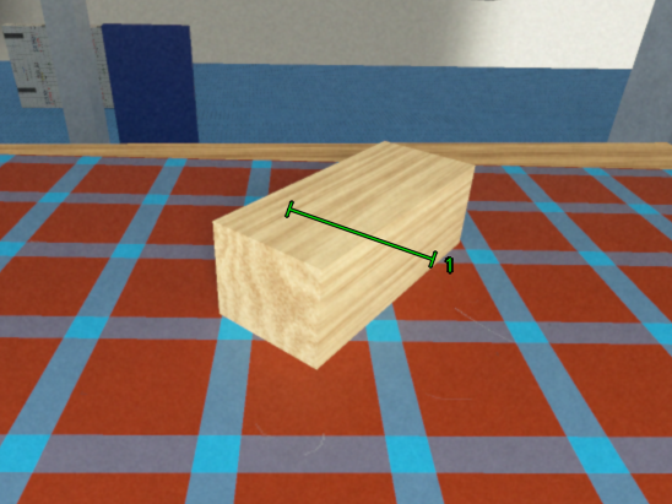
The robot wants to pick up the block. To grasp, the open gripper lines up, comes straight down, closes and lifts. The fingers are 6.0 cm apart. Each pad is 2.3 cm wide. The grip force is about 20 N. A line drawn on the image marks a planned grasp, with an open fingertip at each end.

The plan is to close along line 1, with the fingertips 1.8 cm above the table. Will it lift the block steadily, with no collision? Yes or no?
Yes
